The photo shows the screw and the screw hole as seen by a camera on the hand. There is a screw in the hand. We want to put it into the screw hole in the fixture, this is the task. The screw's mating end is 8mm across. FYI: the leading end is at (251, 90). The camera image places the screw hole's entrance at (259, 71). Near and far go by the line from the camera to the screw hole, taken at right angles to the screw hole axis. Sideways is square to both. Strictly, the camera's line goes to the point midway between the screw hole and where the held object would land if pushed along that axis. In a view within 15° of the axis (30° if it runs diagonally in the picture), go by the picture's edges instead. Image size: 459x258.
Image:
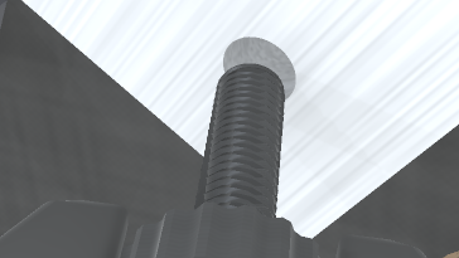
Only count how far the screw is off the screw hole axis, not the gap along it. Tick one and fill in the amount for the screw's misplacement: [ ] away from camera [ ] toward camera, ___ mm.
Away from camera, 1.3 mm
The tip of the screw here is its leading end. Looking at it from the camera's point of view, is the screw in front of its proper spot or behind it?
behind
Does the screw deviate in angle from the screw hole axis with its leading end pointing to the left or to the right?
Left
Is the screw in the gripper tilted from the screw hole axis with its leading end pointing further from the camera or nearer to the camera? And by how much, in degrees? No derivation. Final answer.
Further, 12°
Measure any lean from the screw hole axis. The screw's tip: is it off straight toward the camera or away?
Away, by 12°.
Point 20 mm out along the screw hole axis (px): (180, 175)
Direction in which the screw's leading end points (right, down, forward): [0.06, -0.50, 0.86]
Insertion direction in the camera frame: [0.39, -0.49, 0.78]
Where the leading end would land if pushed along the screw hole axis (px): (258, 81)
